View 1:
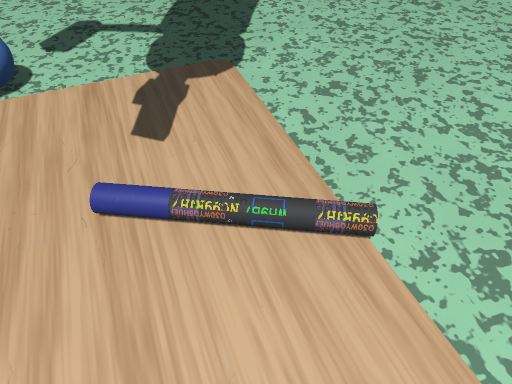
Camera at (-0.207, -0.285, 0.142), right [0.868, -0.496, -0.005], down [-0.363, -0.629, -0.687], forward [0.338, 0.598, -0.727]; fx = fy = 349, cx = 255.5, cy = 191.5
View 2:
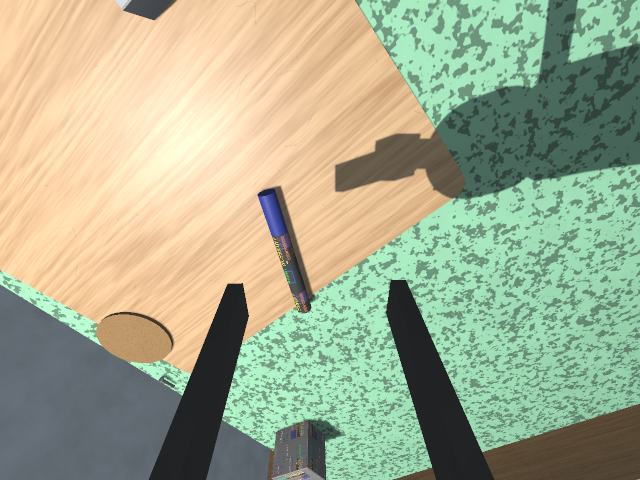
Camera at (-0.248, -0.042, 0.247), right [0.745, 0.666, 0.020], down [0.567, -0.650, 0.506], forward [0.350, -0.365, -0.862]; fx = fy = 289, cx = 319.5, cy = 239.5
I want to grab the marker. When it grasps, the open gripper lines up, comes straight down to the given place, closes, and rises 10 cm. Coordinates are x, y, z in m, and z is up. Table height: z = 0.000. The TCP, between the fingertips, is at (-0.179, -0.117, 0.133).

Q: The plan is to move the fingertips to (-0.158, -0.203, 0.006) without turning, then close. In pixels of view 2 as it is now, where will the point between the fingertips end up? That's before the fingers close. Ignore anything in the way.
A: (275, 272)

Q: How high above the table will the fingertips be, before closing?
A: 0.006 m

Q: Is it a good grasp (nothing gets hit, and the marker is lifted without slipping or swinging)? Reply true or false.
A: true

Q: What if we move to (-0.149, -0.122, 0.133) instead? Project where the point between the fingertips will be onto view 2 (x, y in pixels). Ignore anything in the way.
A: (350, 329)

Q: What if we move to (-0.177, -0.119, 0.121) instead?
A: (318, 287)

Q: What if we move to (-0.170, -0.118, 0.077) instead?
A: (325, 251)

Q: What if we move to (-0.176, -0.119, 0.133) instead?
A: (319, 302)

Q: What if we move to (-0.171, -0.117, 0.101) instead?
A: (326, 269)

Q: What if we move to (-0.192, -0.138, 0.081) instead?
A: (281, 254)

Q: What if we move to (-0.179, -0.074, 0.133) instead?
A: (379, 244)

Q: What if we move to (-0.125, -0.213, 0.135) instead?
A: (285, 416)
